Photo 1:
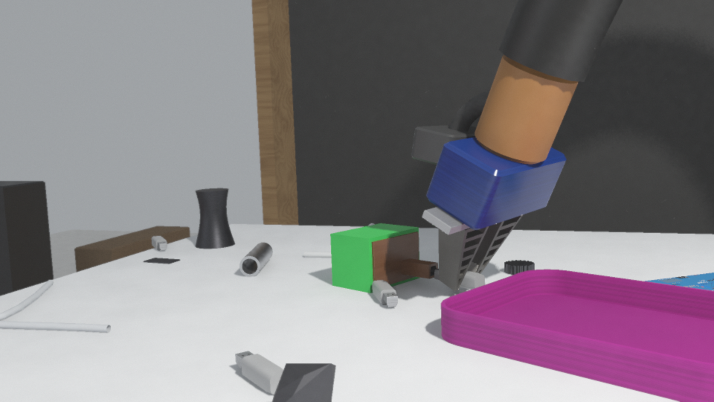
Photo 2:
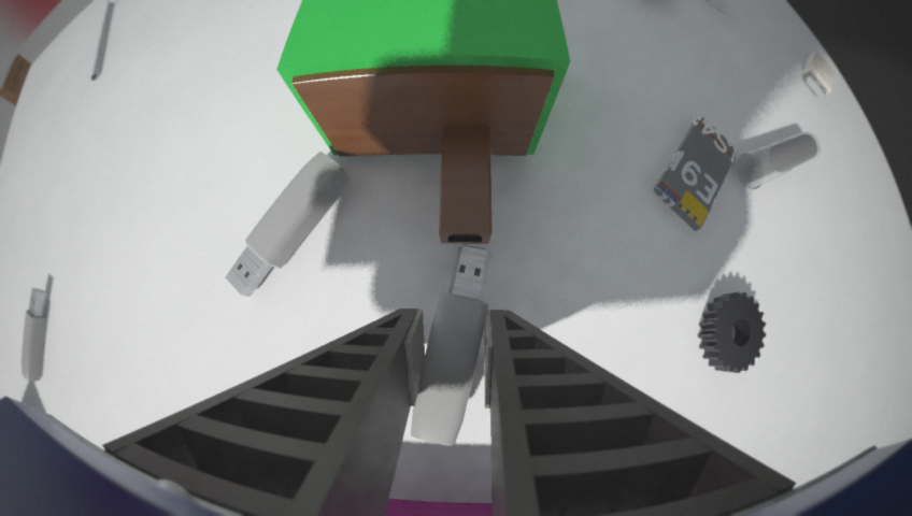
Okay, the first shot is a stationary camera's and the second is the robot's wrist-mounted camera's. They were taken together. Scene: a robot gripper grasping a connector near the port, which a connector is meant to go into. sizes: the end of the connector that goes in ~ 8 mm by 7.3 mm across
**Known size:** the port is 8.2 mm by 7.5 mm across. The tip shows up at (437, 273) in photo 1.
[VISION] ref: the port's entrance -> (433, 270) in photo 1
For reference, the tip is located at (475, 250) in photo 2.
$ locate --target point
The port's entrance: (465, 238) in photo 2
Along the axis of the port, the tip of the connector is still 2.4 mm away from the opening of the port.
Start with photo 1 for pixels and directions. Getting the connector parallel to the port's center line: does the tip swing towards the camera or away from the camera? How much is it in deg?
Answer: towards, 11°

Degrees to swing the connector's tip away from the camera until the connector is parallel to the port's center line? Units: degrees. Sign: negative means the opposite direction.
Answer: -11

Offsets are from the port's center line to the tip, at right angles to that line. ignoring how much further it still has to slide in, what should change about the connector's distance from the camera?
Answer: make it closer

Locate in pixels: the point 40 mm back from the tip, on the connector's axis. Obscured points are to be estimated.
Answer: (474, 281)

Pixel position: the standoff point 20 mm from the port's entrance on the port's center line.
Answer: (454, 274)

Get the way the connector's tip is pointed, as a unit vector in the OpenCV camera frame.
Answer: [-0.57, -0.05, 0.82]

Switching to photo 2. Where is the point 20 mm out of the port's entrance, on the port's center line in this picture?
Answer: (464, 324)

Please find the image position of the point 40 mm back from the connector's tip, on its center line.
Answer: (438, 415)

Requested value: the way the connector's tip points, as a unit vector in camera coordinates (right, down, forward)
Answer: [0.21, -0.95, 0.21]

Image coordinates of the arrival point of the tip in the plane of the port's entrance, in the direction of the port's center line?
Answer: (475, 240)

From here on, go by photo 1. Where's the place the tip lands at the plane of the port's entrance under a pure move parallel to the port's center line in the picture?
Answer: (435, 272)

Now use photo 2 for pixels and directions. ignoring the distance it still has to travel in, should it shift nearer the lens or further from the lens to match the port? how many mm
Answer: nearer the lens, 2.2 mm
